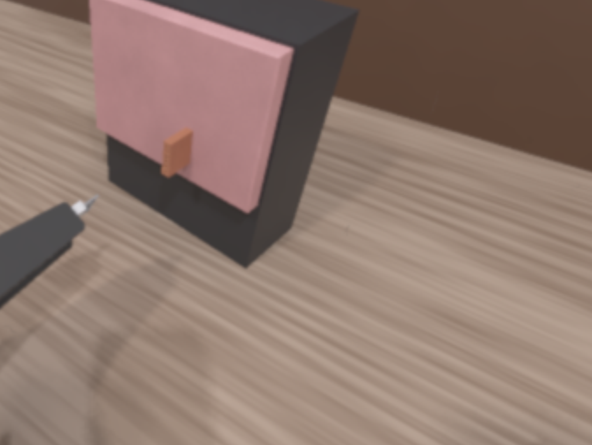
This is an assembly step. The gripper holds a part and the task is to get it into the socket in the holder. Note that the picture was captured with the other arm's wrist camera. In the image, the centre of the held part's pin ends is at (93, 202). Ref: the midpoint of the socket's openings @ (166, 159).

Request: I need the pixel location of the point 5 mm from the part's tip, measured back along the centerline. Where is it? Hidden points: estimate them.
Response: (83, 209)
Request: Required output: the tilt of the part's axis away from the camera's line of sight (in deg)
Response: 62
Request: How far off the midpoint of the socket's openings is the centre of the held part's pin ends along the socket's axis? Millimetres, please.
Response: 41 mm
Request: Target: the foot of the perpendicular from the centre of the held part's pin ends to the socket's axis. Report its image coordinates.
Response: (92, 206)
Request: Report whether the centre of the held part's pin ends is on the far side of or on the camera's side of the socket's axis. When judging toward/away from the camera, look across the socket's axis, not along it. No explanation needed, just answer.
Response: Camera's side
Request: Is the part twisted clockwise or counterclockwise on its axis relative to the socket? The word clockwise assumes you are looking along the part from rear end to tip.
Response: Clockwise
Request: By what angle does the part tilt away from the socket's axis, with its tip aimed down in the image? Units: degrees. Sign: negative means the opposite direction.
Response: -2
